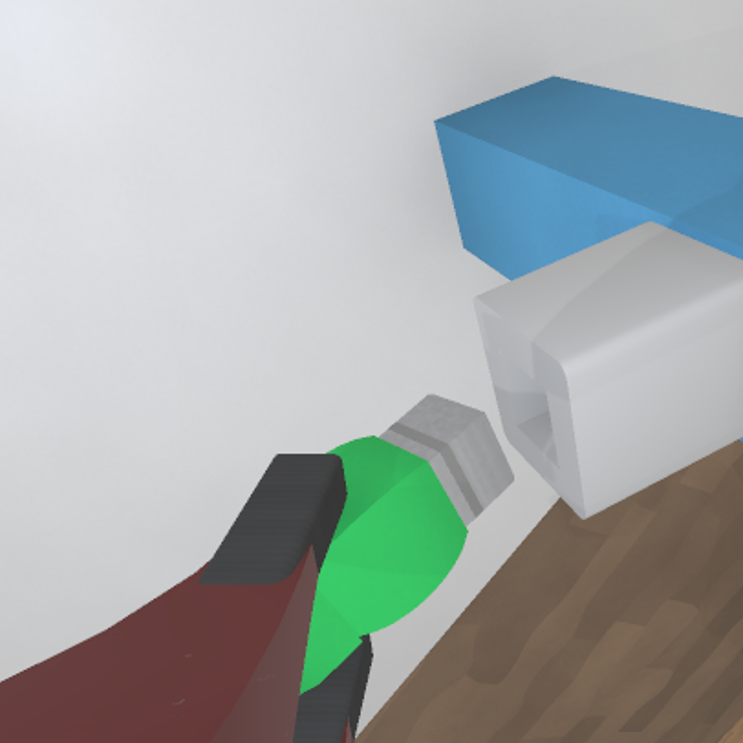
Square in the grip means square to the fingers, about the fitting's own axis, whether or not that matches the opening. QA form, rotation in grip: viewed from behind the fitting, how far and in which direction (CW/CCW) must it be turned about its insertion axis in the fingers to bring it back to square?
5° CW
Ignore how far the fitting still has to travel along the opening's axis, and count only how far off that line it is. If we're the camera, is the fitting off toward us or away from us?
toward us
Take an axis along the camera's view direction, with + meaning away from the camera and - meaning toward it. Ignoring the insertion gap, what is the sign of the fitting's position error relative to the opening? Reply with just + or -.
-
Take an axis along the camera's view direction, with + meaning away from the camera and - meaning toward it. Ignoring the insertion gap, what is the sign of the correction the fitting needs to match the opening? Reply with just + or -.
+
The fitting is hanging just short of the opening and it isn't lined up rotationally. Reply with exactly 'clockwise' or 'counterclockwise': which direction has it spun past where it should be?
counterclockwise
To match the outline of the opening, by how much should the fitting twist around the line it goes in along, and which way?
Clockwise, 6°.
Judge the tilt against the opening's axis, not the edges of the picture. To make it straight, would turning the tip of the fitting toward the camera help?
Yes
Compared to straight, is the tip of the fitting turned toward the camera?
No
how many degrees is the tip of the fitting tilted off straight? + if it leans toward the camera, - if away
-10°
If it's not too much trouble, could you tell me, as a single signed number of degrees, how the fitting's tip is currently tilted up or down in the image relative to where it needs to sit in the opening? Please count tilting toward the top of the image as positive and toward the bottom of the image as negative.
+15°
